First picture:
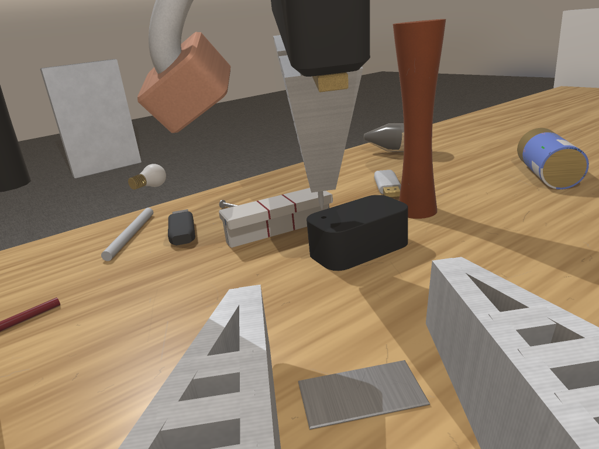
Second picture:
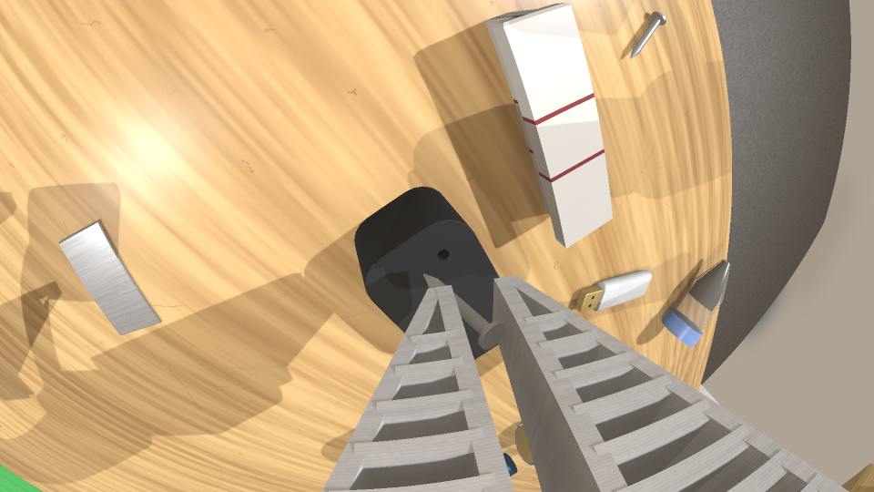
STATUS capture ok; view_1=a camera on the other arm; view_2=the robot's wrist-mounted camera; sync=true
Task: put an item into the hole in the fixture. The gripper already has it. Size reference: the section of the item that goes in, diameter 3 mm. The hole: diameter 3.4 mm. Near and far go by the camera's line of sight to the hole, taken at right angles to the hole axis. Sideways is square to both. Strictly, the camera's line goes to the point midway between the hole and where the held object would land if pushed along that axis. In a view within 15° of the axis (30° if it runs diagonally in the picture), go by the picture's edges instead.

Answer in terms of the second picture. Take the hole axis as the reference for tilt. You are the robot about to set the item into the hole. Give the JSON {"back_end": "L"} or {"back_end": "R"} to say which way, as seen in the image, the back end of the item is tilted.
{"back_end": "R"}
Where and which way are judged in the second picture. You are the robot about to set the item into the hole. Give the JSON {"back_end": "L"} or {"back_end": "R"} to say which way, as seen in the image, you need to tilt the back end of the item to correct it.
{"back_end": "L"}
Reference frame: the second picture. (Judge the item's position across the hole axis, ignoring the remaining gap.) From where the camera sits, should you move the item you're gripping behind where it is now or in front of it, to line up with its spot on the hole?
Behind
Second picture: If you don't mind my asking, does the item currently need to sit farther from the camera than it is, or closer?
farther
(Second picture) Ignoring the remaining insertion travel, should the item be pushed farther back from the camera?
Yes.
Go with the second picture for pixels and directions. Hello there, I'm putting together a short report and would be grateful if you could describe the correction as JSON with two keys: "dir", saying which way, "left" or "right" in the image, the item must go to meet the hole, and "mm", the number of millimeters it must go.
{"dir": "right", "mm": 6.9}
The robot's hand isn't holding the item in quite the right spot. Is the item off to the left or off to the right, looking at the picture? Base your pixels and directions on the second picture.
It's off to the left.
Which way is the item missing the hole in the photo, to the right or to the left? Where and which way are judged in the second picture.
It's missing it to the left.
